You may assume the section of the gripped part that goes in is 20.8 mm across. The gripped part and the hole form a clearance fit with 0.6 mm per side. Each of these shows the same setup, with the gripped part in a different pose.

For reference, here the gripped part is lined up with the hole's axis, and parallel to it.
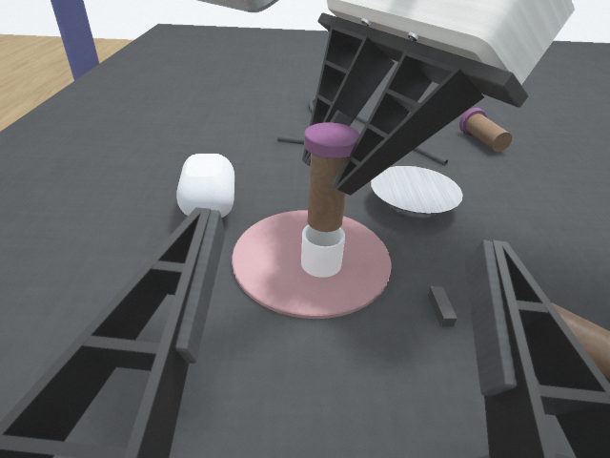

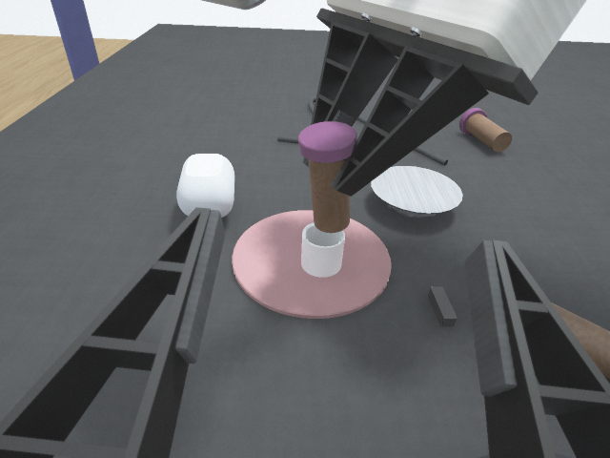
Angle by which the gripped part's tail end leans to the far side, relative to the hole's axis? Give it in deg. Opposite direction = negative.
-6
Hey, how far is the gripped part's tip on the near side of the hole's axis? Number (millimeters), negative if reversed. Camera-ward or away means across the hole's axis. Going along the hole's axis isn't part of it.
3.8
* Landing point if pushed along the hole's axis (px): [330, 238]
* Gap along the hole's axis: 13.1 mm

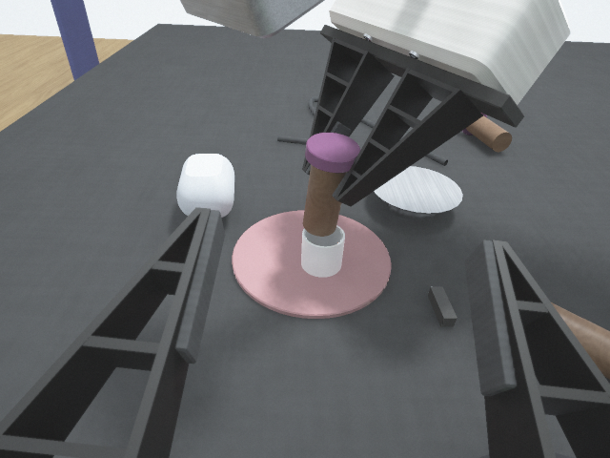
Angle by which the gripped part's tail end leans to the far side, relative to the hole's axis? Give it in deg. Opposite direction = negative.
-6
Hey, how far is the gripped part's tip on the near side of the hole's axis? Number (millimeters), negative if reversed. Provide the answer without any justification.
-5.5
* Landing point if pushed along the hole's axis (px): [319, 228]
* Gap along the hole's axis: 2.9 mm

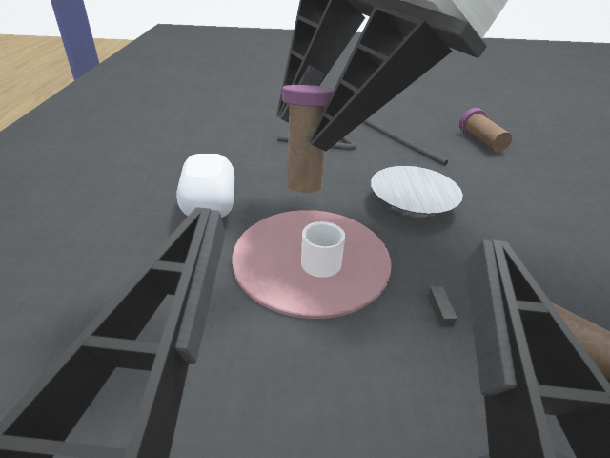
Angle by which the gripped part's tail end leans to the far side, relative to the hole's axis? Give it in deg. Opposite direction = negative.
11
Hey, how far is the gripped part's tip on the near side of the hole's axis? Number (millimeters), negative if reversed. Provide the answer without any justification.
-12.2
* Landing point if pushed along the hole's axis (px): [302, 221]
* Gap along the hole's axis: 25.3 mm

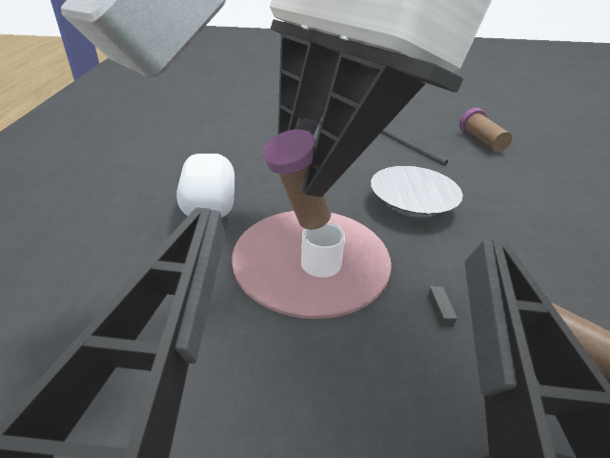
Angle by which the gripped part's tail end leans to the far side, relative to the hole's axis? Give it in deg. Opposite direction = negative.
-12
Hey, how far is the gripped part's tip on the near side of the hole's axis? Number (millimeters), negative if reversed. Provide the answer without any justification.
-10.1
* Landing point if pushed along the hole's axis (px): [314, 223]
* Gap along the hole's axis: 5.1 mm

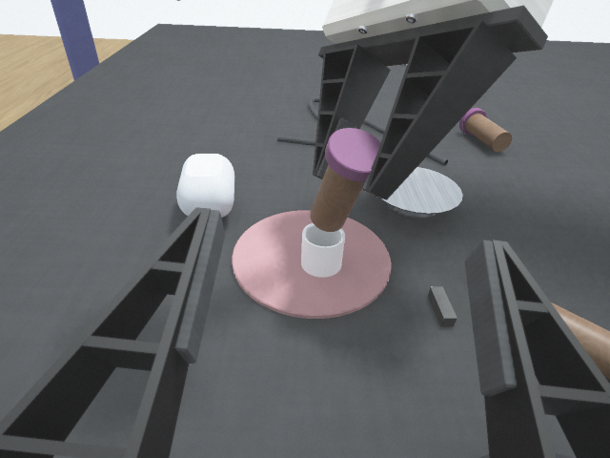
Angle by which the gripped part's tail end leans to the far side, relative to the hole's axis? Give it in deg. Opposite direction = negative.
-18
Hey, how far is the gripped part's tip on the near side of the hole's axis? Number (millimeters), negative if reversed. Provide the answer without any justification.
2.8
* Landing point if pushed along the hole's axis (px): [325, 237]
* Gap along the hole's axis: 14.8 mm

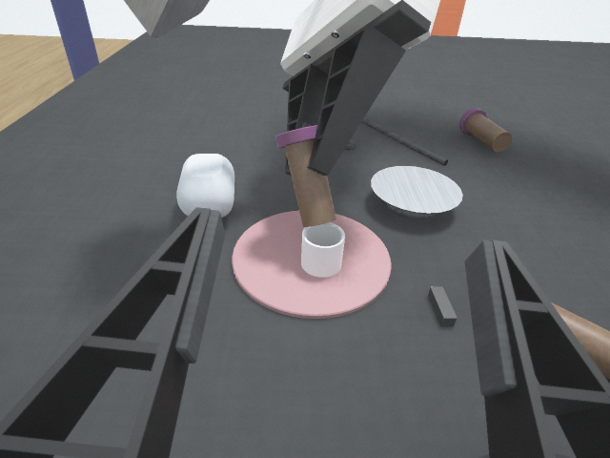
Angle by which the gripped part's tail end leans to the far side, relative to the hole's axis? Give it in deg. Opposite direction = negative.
27
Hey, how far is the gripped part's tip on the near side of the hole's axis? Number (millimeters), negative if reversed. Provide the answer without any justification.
-3.9
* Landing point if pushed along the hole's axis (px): [319, 229]
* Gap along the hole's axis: 5.6 mm

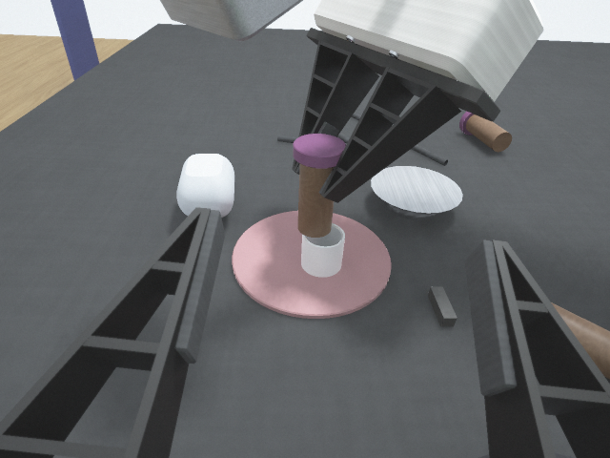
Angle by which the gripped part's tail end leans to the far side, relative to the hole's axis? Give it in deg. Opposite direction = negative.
0
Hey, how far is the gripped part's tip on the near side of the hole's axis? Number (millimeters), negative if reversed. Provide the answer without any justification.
-5.9
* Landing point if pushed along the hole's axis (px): [314, 227]
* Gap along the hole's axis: 0.2 mm
